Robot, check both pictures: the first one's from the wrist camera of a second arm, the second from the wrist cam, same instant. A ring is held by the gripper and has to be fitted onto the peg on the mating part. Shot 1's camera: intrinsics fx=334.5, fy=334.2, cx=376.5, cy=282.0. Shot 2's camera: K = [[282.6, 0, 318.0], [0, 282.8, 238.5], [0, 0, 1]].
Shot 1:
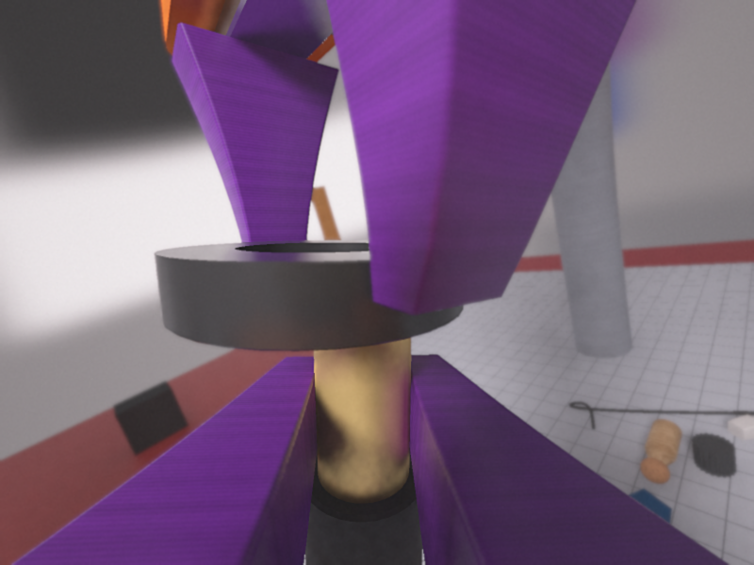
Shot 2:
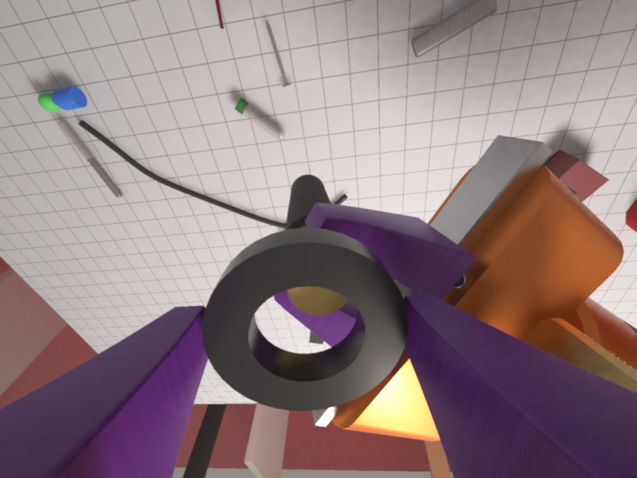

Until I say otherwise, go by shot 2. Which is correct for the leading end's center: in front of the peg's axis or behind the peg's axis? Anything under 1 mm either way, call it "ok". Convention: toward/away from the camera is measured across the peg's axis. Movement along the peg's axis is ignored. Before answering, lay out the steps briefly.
Shot 2: leading end at [306, 312], peg at [320, 288]
Shot 1: leading end at [323, 301], peg at [362, 314]
Let g be the gap along the axis, d the offset away from shot 2's camera, and s the offset to the right in shot 2
s ≈ -3.8 mm
In shot 2 it looks 5.6 mm out along the axis: 0.51 g + 0.86 d + 0.04 s = 5.6
In shot 1 it looks 2.3 mm out along the axis: 0.97 g - 0.15 d - 0.22 s = 2.3
Solving: g = 2.3 mm, d = 5.3 mm
So: behind
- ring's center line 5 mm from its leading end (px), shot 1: [322, 271]
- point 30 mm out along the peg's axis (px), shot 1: [361, 122]
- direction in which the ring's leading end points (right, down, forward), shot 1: [0.00, 0.99, 0.17]
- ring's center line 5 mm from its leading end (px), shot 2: [307, 325]
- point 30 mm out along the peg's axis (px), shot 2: [332, 390]
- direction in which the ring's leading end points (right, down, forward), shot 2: [-0.06, -0.36, 0.93]
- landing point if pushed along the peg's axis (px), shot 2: [306, 307]
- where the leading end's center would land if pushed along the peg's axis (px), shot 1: [323, 315]
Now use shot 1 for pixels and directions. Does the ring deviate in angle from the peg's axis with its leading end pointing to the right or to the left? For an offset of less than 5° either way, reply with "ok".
ok
